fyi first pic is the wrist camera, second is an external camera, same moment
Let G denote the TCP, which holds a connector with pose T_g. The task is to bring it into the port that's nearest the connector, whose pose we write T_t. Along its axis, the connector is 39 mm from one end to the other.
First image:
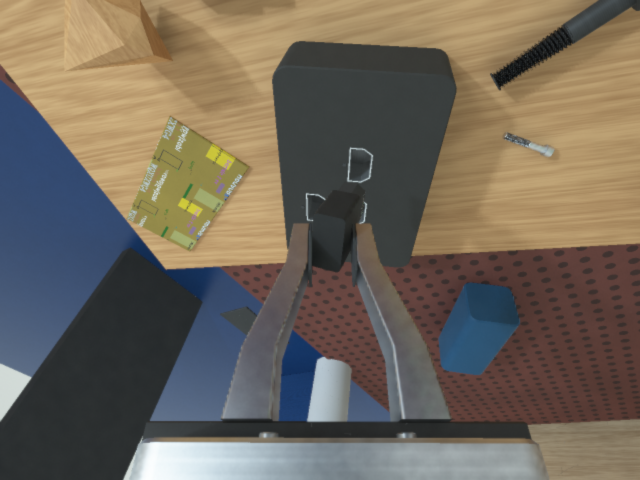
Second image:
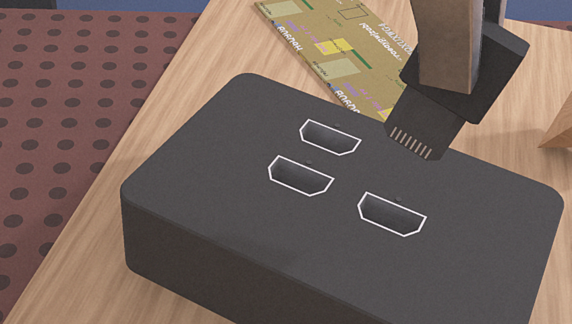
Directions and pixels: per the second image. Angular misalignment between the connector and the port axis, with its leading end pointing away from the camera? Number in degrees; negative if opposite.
-9
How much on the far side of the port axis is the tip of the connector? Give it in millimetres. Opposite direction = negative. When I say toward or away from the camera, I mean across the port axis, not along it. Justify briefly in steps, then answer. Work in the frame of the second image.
The second image: leading end at (411, 141), port at (389, 215)
The first image: leading end at (353, 201), port at (360, 166)
Let g be the gap along the axis, d the offset away from the second image's camera, and s the offset to the right in the second image
s ≈ 0.4 mm
In the second image it looks 22.0 mm out along the axis: 0.72 g + 0.7 d = 22.0
In the first image it looks -1.0 mm across the axis (right is positive): -0.98 d - 0.19 s = -1.0
Solving: g = 29.6 mm, d = 0.9 mm
So: 0.9
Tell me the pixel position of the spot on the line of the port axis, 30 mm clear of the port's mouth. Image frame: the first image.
(355, 202)
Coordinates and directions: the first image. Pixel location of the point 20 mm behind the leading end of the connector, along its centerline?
(341, 220)
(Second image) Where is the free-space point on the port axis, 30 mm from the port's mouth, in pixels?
(409, 142)
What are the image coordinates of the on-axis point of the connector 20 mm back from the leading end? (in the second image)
(447, 86)
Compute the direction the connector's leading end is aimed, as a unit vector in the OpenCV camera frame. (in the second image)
[-0.38, 0.73, 0.57]
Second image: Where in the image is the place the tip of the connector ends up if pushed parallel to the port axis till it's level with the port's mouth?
(391, 214)
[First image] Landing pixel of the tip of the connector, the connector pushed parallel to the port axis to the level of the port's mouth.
(358, 165)
